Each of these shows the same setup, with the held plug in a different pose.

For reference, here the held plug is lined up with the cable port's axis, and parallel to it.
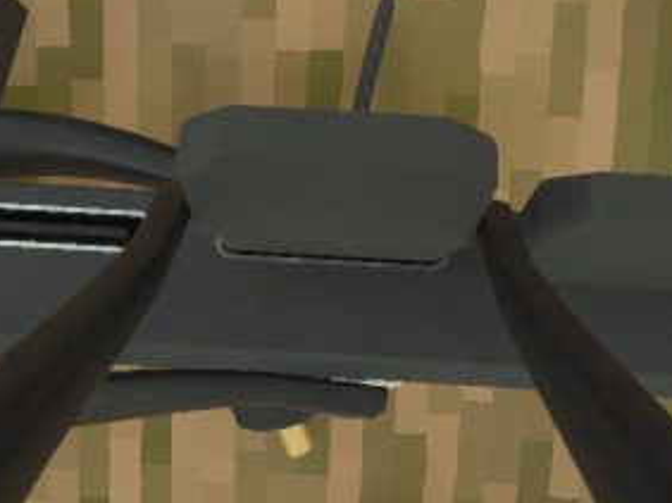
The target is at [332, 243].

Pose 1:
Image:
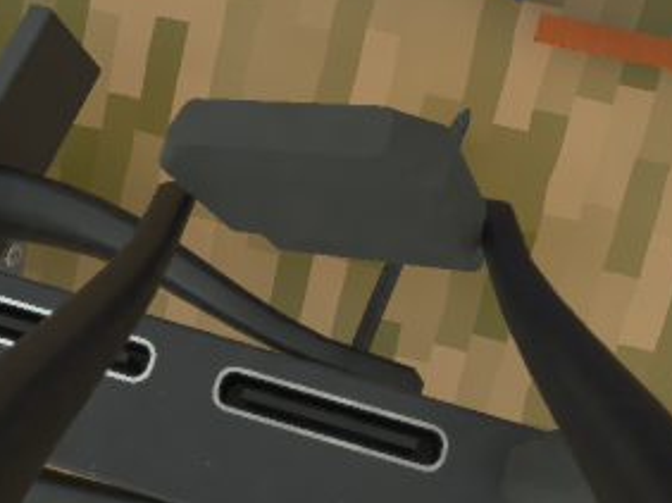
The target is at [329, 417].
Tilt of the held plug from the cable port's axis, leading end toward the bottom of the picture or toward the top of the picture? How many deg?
5° down

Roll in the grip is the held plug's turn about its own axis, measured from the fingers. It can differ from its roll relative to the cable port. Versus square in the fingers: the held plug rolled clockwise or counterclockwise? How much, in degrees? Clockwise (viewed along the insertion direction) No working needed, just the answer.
11° clockwise

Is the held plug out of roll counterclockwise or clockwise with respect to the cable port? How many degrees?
3° counterclockwise

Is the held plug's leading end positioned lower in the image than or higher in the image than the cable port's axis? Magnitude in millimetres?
24.6 mm higher

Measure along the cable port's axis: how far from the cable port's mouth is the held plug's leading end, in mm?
Hard to tell from nearly end-on: about 1 to 16 mm. A look from the side would settle it.

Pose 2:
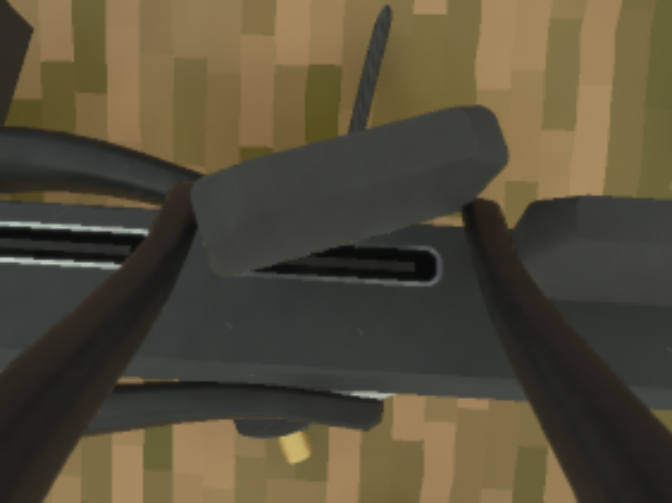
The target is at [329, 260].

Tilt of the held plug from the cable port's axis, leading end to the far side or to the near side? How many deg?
6° to the far side

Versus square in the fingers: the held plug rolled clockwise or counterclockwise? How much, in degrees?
20° counterclockwise

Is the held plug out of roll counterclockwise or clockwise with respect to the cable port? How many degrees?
20° counterclockwise

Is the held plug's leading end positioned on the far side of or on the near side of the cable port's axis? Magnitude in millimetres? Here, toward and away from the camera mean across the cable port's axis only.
2.5 mm to the far side

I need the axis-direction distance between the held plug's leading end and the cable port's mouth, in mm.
6.6
